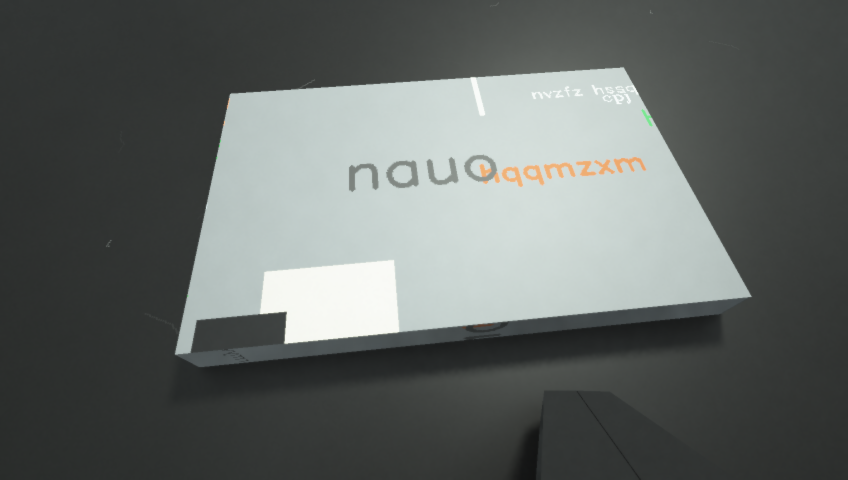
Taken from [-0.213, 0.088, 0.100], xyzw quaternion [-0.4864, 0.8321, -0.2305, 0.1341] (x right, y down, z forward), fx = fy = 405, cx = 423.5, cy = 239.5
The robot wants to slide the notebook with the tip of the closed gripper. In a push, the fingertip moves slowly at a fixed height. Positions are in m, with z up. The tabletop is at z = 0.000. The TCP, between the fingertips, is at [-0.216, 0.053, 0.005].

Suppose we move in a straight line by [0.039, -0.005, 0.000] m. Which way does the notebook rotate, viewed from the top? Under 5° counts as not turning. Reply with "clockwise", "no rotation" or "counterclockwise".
no rotation
